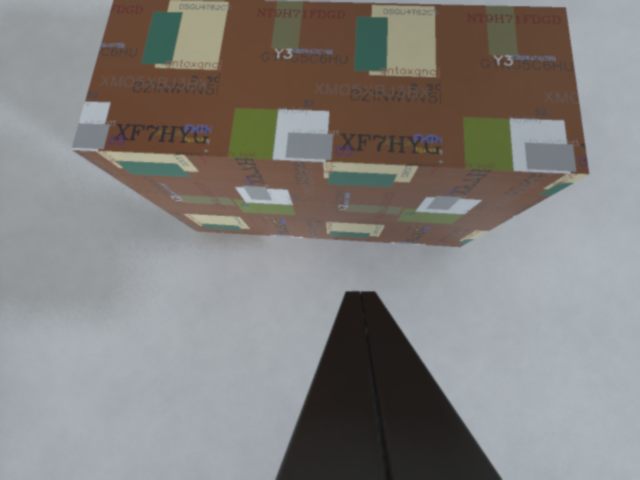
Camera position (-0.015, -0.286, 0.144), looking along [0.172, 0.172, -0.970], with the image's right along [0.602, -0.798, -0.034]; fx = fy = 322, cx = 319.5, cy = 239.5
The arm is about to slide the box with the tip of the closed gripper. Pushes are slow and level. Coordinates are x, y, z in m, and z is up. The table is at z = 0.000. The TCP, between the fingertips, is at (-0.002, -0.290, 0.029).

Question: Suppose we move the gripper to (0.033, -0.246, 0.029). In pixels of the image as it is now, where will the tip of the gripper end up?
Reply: (321, 156)

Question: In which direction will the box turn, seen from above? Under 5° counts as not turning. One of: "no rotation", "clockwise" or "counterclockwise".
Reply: no rotation
